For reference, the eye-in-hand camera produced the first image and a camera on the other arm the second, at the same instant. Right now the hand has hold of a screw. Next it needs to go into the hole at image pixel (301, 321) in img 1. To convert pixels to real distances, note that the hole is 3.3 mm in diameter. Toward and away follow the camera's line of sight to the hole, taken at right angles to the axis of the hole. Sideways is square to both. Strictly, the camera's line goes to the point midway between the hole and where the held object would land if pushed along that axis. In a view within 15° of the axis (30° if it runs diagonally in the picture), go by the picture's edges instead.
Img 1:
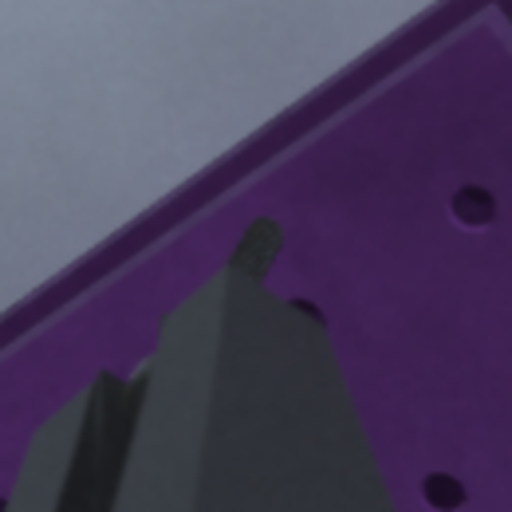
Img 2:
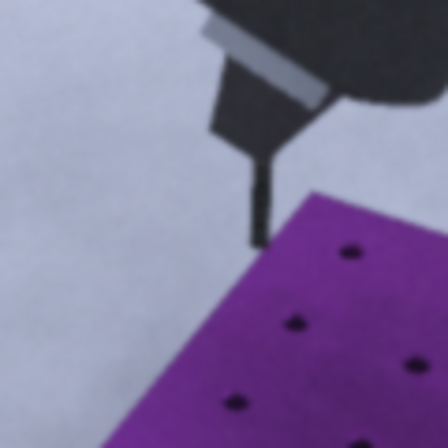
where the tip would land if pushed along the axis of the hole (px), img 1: (286, 200)
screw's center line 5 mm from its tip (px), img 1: (249, 263)

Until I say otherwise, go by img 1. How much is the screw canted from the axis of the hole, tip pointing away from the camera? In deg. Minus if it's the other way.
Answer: 0.0
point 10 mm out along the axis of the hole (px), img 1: (269, 386)

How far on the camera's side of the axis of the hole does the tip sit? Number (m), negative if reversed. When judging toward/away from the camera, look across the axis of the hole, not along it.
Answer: 0.0088
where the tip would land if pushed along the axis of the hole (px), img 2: (258, 279)
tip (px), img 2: (259, 244)
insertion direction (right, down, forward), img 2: [-0.03, 0.77, 0.63]
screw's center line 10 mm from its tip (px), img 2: (261, 184)

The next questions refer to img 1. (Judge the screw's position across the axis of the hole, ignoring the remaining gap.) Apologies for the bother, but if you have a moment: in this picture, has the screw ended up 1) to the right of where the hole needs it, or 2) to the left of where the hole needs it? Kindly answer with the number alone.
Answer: 2
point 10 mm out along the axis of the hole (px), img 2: (299, 263)
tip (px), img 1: (266, 233)
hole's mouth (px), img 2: (296, 322)
